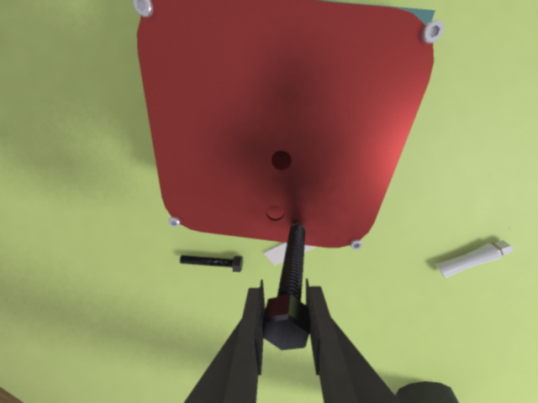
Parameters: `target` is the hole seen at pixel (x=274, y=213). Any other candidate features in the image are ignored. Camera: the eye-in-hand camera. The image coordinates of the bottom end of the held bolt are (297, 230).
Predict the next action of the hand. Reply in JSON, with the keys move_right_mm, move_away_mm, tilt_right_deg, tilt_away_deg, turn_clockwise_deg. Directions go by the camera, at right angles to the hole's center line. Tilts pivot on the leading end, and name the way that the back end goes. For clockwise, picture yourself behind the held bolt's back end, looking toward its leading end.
{"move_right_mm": -11.3, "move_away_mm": -7.6, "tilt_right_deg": 6, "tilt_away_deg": 5, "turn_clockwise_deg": 0}
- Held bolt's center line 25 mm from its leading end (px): (293, 262)
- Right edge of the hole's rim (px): (283, 213)
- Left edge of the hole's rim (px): (266, 213)
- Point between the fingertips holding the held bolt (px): (284, 294)
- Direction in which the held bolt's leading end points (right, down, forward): [0.18, -0.38, 0.90]
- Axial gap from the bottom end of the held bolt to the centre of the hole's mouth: 2.8 mm
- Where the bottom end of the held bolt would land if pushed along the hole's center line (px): (297, 226)
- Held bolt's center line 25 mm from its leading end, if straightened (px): (299, 267)
